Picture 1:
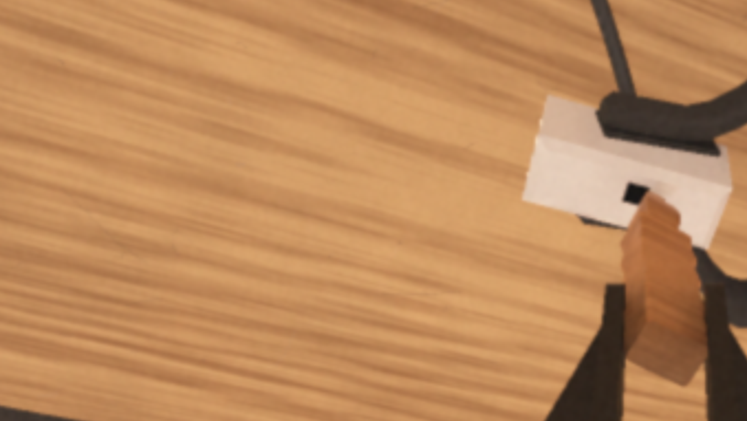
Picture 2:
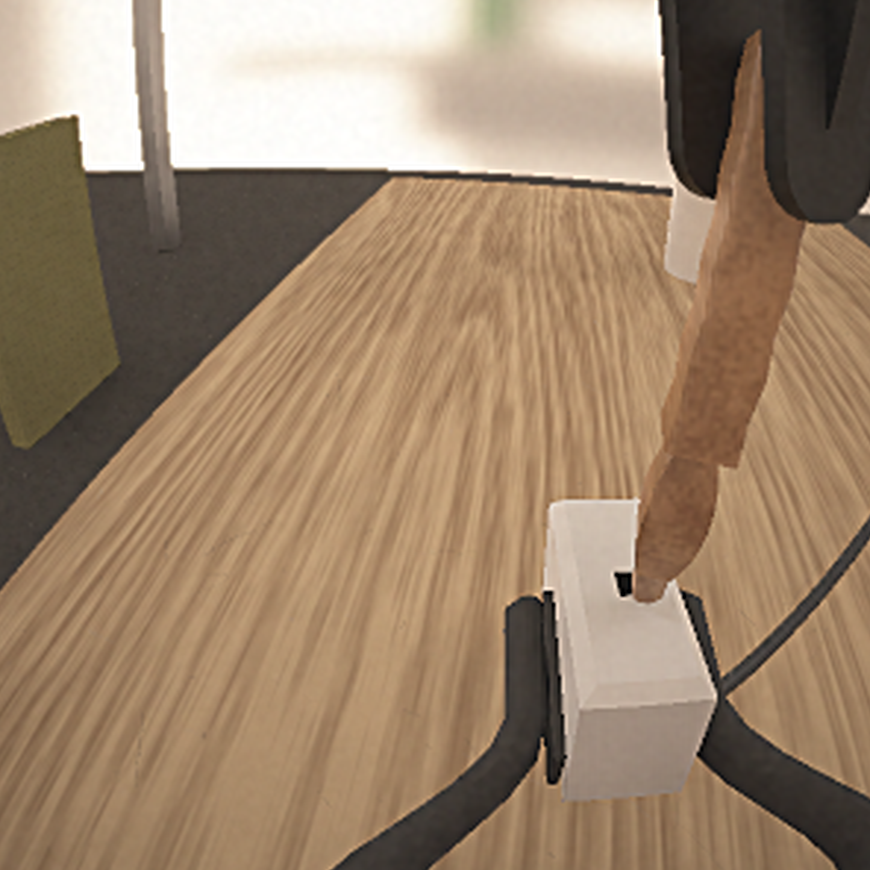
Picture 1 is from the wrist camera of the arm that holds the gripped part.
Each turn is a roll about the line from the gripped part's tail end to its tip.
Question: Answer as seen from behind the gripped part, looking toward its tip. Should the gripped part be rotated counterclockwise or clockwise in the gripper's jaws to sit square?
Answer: Counterclockwise

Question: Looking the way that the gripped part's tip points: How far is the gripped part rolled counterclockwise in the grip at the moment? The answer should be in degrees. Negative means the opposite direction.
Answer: -30

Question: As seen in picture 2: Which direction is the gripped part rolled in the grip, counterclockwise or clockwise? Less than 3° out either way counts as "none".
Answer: Clockwise

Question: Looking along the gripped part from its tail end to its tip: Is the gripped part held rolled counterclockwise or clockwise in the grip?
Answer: Clockwise

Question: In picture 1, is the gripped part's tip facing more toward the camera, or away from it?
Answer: Away
